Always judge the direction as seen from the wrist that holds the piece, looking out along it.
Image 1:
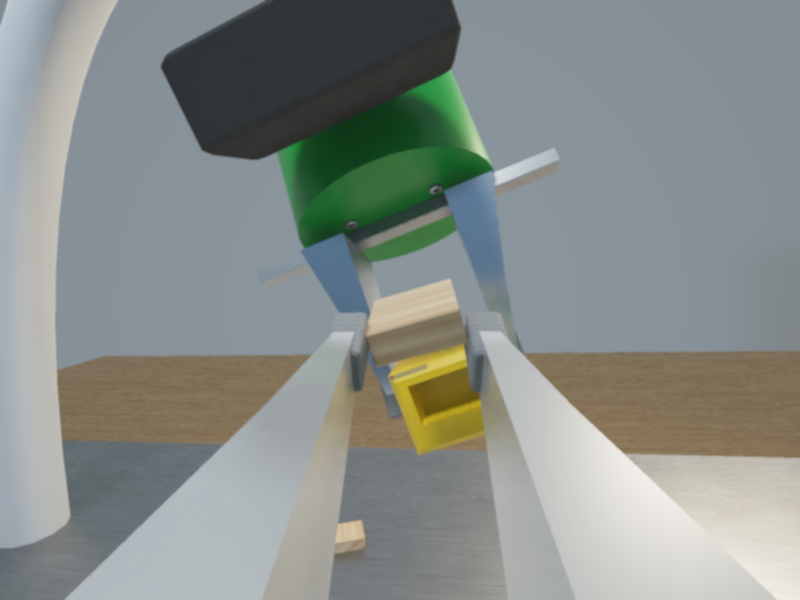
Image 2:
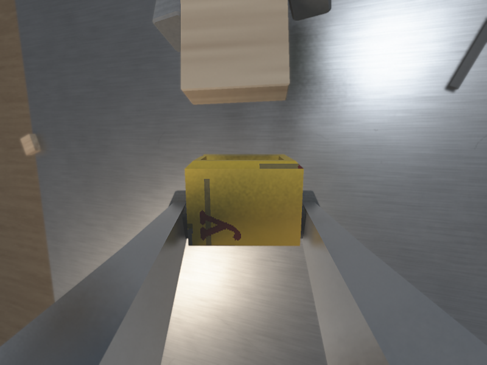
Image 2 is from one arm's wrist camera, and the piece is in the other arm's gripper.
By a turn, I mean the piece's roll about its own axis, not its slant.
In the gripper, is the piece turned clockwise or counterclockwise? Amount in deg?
counterclockwise, 16.6°
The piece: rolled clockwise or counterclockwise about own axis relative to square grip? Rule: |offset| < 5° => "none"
counterclockwise
